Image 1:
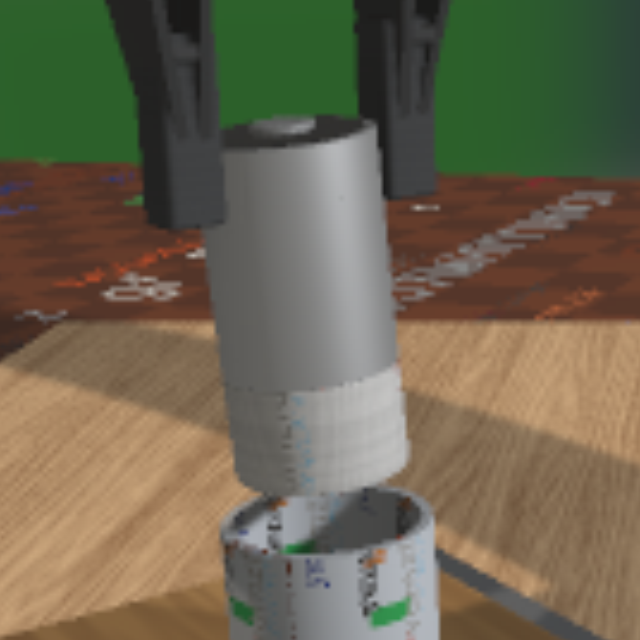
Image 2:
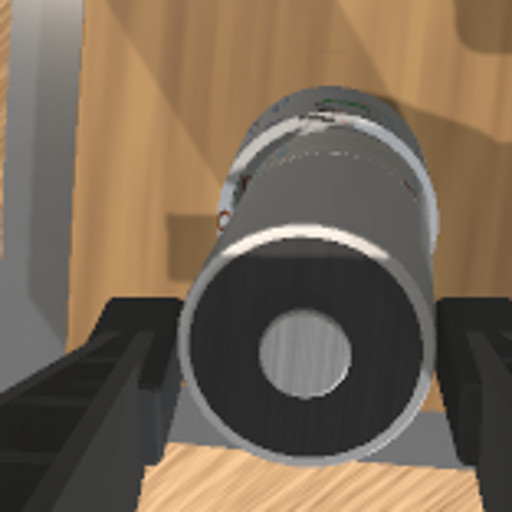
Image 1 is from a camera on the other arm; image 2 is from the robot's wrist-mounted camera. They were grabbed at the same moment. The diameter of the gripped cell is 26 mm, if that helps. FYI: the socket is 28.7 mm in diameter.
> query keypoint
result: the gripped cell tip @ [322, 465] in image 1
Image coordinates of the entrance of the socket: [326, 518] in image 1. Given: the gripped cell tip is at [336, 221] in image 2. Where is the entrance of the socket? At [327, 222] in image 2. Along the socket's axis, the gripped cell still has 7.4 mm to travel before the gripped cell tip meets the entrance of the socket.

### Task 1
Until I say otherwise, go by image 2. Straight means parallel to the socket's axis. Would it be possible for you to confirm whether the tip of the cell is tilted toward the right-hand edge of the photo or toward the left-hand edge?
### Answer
It is tilted toward the right-hand edge.

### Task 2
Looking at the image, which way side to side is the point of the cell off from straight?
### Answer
Right

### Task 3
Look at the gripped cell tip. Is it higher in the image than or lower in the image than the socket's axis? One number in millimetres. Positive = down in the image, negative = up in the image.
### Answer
-2.1

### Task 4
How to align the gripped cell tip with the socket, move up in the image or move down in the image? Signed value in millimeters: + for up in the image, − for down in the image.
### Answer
-2.1

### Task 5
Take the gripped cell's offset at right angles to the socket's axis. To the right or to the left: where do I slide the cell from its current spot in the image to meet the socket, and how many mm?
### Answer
To the left, 1.3 mm

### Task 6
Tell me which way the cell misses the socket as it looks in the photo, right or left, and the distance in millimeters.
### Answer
Right, 1.3 millimeters
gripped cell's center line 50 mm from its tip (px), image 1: [282, 131]
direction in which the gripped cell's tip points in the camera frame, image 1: [0.09, 0.93, 0.36]
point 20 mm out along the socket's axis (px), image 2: [325, 262]
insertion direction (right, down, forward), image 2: [0.03, -0.21, 0.98]
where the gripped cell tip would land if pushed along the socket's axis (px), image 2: [336, 208]
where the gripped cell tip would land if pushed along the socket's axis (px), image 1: [325, 512]

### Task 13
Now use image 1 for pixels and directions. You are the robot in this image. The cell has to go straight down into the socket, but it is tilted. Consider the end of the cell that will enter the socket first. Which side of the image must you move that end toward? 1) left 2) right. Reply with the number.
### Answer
1

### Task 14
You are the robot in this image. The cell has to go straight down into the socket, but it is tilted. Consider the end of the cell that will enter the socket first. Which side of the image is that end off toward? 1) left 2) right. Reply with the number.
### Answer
2
